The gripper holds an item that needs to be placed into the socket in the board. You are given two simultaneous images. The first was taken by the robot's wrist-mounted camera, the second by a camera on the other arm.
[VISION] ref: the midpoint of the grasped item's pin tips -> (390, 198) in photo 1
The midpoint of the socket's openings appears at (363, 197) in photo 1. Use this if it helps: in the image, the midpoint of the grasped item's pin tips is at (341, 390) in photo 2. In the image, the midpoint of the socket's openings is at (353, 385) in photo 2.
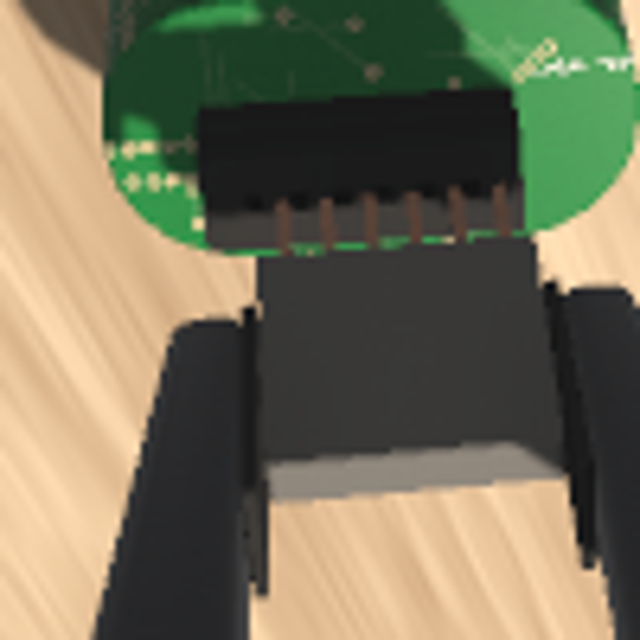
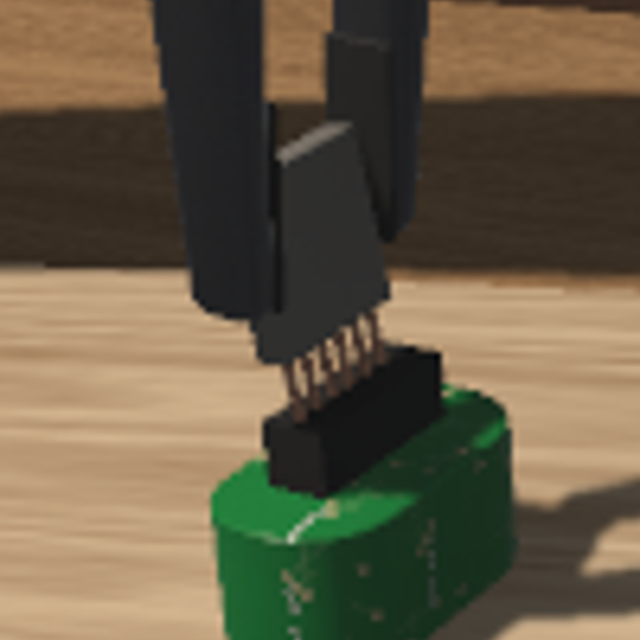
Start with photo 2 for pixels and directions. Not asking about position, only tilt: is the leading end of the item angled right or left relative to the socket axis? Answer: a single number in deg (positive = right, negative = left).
+8
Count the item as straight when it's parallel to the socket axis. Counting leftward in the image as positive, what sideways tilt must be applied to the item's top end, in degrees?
-8°
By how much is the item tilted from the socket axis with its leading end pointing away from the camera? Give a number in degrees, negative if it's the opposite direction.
-6
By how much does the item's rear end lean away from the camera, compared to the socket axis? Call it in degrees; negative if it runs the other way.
+6
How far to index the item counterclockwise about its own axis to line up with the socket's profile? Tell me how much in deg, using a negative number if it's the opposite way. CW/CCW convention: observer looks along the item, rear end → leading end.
-1
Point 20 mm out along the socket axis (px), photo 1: (373, 340)
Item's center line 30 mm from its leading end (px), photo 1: (416, 472)
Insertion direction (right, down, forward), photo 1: [-0.09, -0.65, 0.75]
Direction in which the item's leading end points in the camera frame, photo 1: [-0.09, -0.77, 0.63]
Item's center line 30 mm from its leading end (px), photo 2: (285, 154)
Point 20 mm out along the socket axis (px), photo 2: (340, 232)
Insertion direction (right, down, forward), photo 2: [0.08, 0.89, 0.44]
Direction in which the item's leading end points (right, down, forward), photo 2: [0.22, 0.91, 0.35]
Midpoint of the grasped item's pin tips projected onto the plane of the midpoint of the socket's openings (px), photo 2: (342, 392)
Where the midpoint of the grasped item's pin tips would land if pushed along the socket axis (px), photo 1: (390, 196)
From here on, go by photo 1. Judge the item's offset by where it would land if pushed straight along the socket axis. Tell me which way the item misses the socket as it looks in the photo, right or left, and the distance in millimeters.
Right, 2 millimeters
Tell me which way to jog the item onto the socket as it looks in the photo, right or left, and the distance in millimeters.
Left, 2 millimeters
